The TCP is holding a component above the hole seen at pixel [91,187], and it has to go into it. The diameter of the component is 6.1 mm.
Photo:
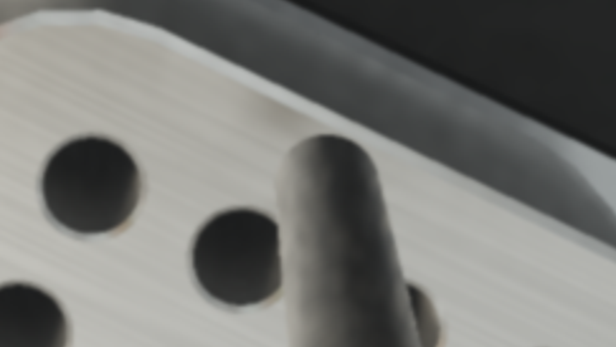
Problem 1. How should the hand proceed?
Tilt the component's tail end 3.8° right, pivoting on its tip. Move the component 14 mm left and 3 mm down in the image. Then guide it straight in.
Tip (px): x=327, y=184
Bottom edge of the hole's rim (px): x=91, y=236
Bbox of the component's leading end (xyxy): [275, 134, 379, 235]
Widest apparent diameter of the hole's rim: 100 px
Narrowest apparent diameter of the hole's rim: 97 px
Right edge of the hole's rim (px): x=141, y=187
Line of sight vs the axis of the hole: 14.1°
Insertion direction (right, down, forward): [0.00, -0.11, 0.99]
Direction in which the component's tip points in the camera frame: [0.07, -0.12, 0.99]
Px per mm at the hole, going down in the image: 15.3

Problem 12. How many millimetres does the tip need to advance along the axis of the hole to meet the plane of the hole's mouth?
Can't tell exactly from nearly end-on: roughly 9 to 26 mm. A look from the side would settle it.
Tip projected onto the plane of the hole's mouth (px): x=308, y=140
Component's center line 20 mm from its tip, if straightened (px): x=369, y=280
